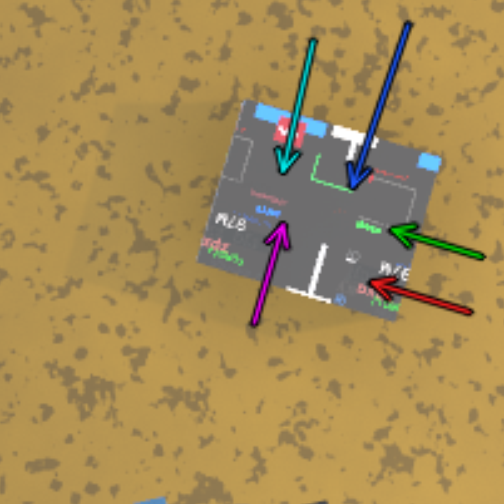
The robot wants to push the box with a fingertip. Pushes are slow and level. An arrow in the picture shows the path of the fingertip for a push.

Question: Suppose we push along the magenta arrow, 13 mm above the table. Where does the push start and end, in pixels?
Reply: From (254, 323) to (282, 225)

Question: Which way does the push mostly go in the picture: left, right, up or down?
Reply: up

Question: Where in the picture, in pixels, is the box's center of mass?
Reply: (316, 208)

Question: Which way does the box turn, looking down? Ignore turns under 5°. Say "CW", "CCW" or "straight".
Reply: CW
